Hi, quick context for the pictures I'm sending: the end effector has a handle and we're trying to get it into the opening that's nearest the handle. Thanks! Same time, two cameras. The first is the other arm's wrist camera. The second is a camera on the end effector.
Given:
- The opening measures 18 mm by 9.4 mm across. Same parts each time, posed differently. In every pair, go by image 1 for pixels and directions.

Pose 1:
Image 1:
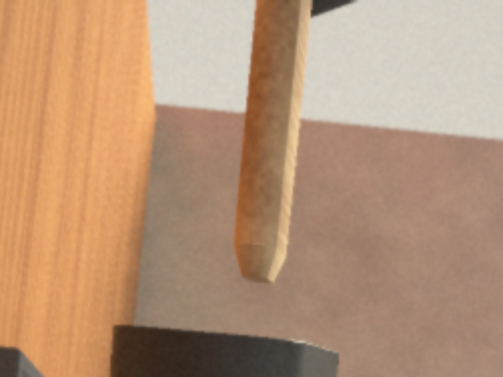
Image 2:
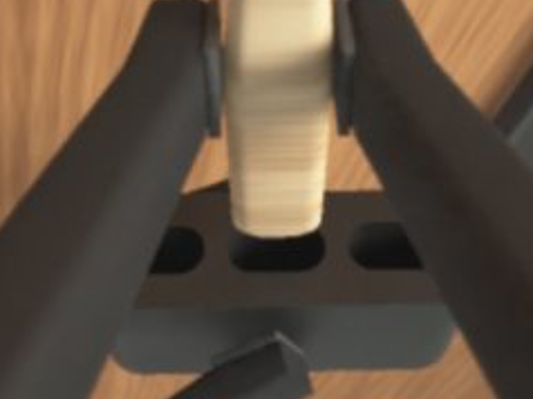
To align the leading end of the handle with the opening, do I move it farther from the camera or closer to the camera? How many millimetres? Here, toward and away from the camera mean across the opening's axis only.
0.0 mm
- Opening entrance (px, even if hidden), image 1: x=251, y=342
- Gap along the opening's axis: 9.0 mm

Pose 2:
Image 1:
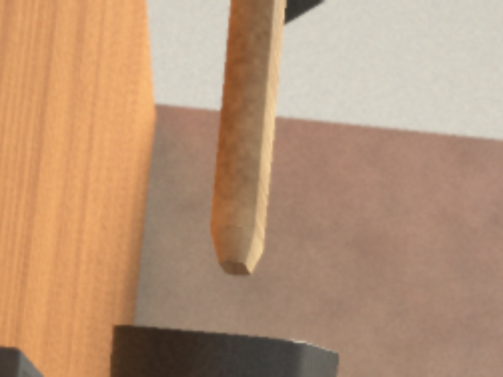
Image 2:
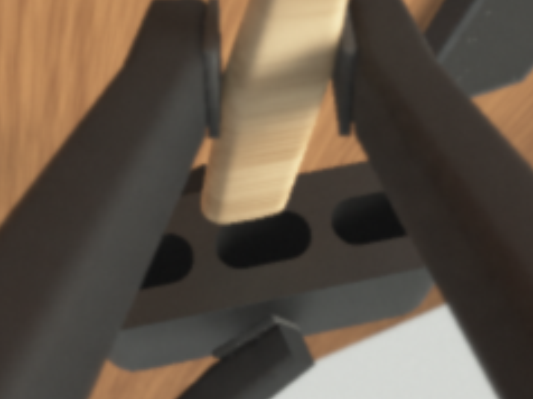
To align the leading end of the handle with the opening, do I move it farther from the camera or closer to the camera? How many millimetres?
Farther, 2.9 mm
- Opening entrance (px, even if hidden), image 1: x=251, y=342
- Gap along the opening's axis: 10.0 mm

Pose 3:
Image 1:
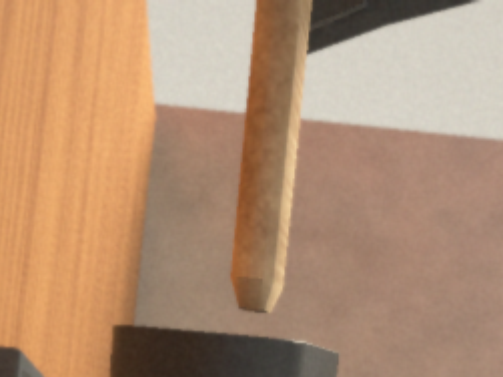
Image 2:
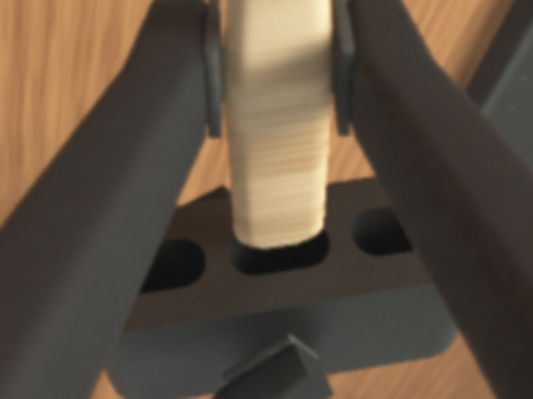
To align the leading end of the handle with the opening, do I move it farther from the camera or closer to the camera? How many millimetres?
Farther, 0.1 mm
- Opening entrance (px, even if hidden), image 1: x=251, y=342
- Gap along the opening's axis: 4.6 mm

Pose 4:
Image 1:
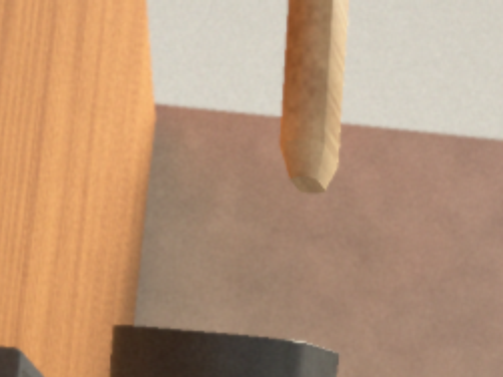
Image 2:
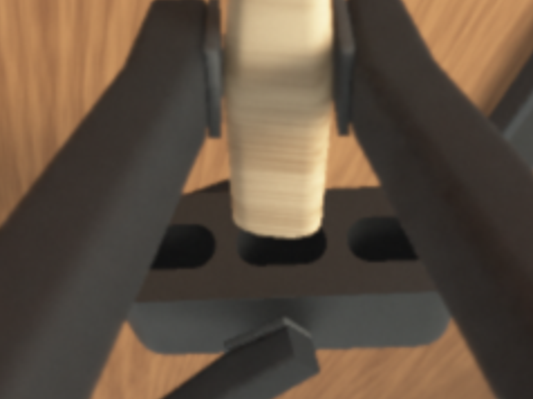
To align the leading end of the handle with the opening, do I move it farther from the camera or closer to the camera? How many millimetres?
Farther, 1.0 mm
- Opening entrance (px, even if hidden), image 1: x=251, y=342
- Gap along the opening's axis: 22.6 mm

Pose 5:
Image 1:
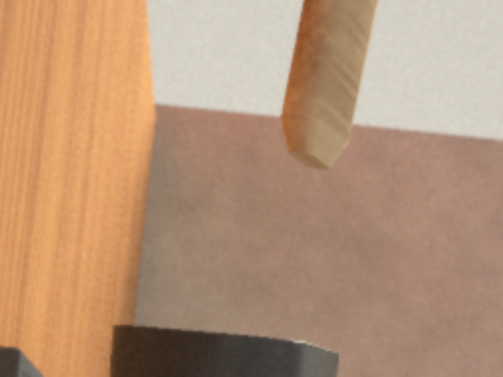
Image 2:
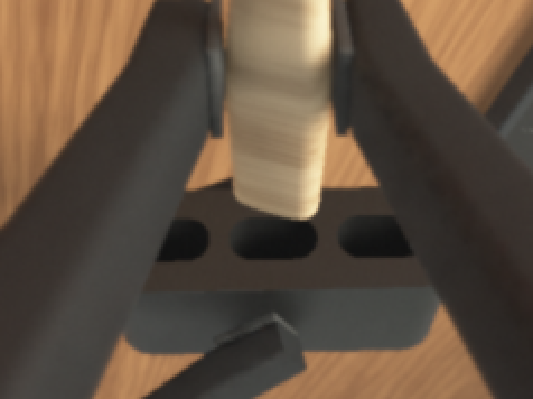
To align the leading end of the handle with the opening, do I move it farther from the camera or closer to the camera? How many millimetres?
Farther, 0.6 mm
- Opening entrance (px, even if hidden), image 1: x=251, y=342
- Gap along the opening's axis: 26.0 mm

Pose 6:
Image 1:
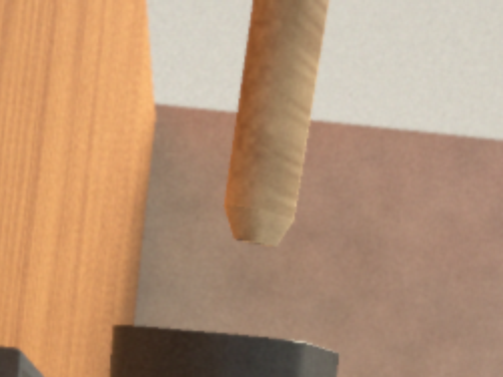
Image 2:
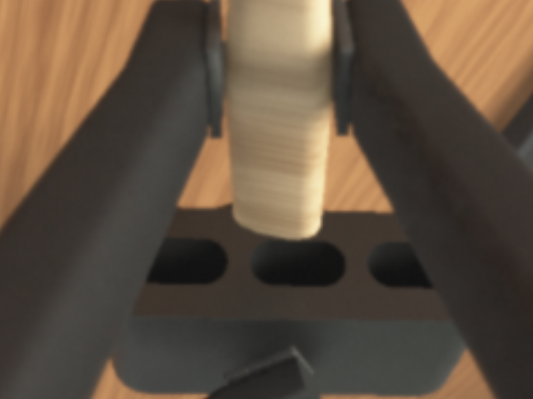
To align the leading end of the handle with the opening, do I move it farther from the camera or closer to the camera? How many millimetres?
Farther, 5.1 mm
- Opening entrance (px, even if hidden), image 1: x=251, y=342
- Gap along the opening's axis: 13.5 mm
